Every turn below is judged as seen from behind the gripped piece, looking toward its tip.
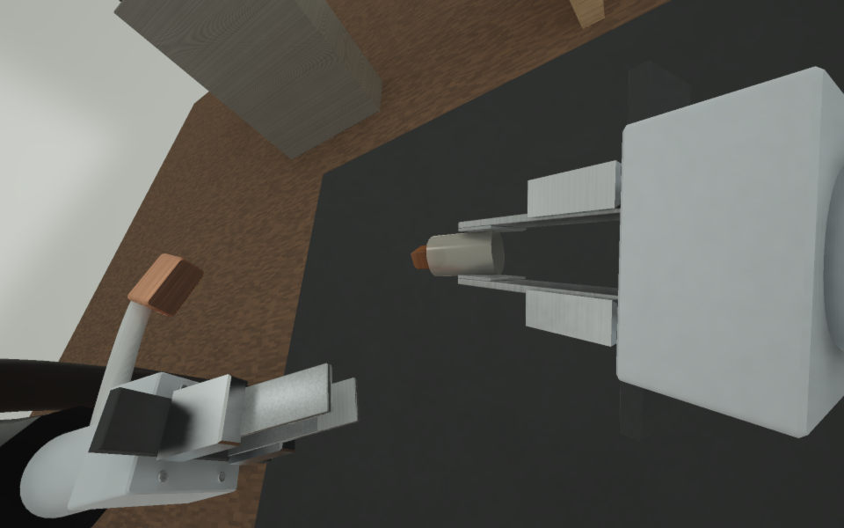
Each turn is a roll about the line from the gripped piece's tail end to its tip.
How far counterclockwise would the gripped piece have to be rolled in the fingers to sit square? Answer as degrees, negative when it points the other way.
-22
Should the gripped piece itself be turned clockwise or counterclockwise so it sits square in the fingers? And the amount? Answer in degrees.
clockwise, 22°
